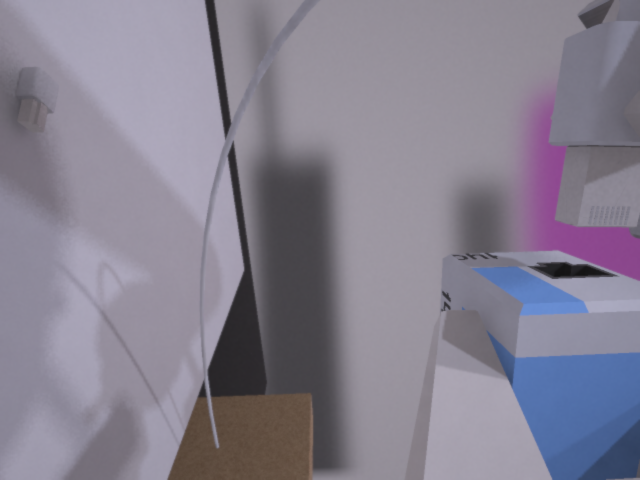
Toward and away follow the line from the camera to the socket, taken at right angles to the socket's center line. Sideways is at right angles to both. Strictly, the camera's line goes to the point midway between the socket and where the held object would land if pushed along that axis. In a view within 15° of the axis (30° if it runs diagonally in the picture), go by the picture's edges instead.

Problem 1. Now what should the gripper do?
Swing the grasped connector's back end 2° to the left, pivoting on its tip. Shift the grasped connector 0.003 m to the left and 0.003 m further from the camera. Then push it straight in.
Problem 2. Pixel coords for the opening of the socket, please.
[570, 271]
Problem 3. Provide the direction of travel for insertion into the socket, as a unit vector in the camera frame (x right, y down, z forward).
[0.03, 0.98, 0.22]
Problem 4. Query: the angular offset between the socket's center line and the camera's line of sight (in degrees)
75°
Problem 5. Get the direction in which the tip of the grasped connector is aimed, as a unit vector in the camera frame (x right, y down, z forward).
[-0.02, 0.97, 0.23]
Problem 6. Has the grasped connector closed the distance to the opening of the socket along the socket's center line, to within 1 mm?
no
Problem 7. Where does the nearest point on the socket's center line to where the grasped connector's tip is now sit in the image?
[577, 220]
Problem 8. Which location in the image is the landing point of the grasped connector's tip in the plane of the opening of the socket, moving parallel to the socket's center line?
[586, 277]
